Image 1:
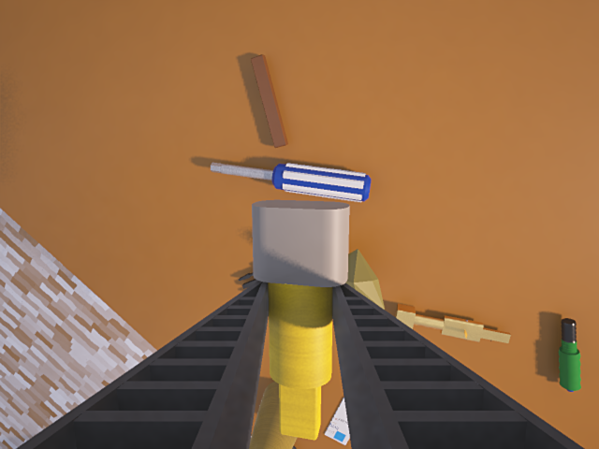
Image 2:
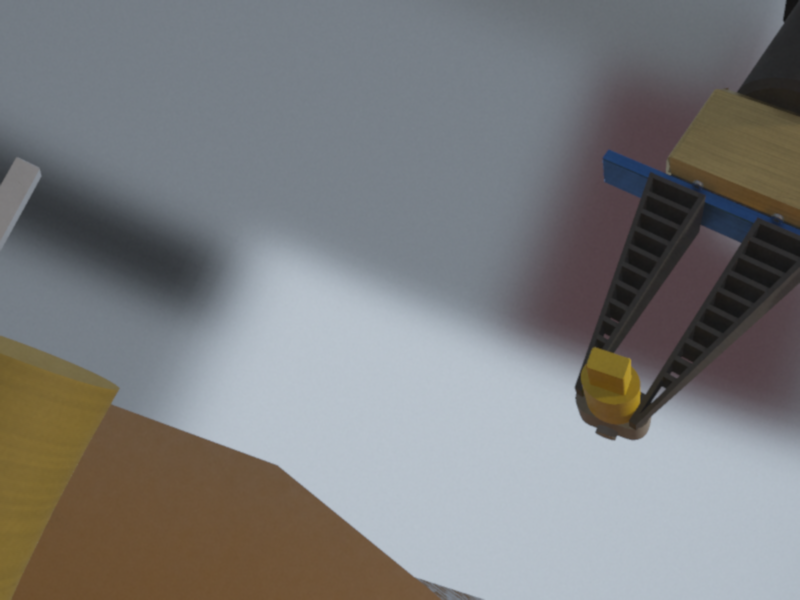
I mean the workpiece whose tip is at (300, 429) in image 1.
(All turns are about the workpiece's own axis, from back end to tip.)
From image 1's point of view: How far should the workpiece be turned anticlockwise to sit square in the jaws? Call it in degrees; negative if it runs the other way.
13
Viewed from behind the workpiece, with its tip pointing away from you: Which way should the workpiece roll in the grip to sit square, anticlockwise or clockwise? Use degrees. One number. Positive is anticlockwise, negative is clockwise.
13
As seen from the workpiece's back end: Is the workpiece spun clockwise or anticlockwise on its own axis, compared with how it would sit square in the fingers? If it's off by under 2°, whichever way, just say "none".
clockwise
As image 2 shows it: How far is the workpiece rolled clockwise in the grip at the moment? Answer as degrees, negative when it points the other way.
-13
